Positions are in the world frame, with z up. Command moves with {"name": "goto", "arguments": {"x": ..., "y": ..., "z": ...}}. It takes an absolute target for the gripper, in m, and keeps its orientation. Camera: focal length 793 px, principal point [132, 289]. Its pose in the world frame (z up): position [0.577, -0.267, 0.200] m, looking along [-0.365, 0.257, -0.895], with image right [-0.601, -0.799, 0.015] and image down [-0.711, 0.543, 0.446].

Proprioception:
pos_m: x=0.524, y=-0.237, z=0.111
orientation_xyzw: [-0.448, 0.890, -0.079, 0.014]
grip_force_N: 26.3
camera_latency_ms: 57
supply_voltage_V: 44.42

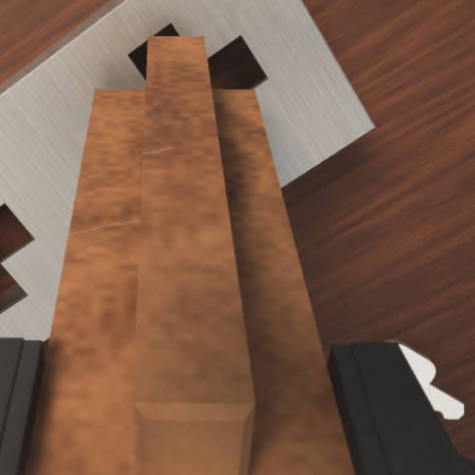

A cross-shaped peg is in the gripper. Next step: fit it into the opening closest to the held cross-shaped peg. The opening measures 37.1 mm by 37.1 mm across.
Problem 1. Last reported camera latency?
57 ms
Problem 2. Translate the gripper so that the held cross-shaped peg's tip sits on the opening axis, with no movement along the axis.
{"name": "goto", "arguments": {"x": 0.521, "y": -0.241, "z": 0.111}}
